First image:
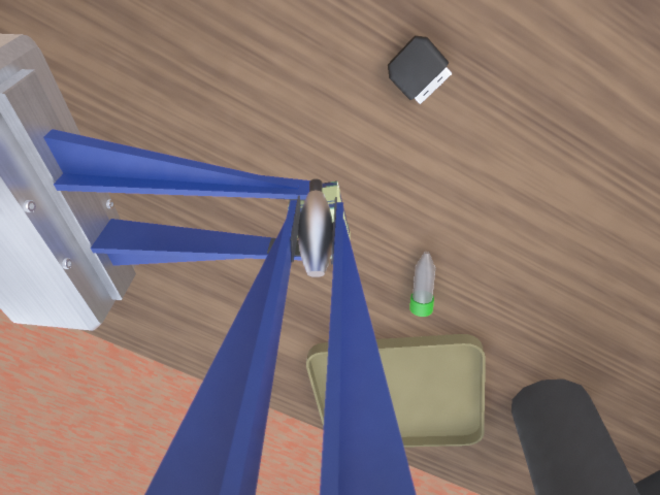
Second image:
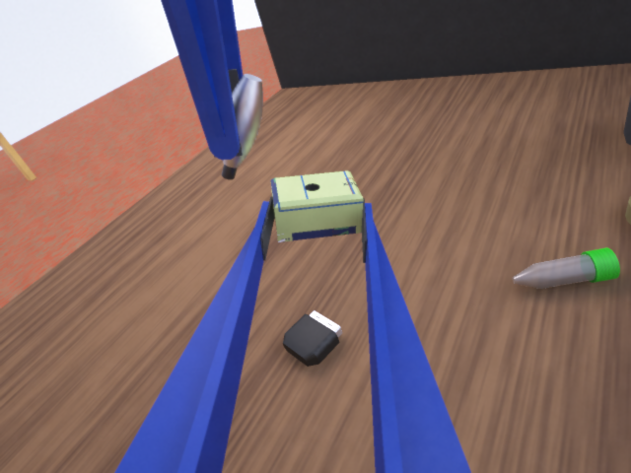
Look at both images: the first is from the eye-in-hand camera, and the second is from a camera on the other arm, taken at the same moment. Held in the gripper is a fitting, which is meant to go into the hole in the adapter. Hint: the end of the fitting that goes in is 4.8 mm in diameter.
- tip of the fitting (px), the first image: (315, 182)
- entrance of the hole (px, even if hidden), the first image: (317, 234)
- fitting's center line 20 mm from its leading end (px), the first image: (315, 231)
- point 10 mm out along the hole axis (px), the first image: (315, 251)
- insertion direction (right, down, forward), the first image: [0.05, -0.71, 0.71]
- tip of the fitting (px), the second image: (227, 176)
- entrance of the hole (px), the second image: (312, 187)
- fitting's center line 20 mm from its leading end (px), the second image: (241, 124)
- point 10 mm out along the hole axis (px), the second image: (311, 161)
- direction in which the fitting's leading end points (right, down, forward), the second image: [-0.33, 0.78, 0.53]
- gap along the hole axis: 4 mm
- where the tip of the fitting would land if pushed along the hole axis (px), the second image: (229, 186)
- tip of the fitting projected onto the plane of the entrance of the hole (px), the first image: (316, 175)
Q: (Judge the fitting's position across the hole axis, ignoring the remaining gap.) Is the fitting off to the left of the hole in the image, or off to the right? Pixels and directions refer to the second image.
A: It's off to the left.
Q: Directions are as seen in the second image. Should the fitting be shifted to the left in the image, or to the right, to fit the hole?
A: It should be shifted to the right.
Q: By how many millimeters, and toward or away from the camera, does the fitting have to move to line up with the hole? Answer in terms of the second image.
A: 6 mm toward the camera.
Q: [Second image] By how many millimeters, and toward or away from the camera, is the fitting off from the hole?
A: 6 mm away from the camera.
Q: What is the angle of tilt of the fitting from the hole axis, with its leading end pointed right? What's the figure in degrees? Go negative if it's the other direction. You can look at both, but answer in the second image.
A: -21
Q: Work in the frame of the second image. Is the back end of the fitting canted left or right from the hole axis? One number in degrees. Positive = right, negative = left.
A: 21
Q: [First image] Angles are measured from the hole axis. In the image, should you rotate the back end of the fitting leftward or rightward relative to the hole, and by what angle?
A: Leftward, 6°
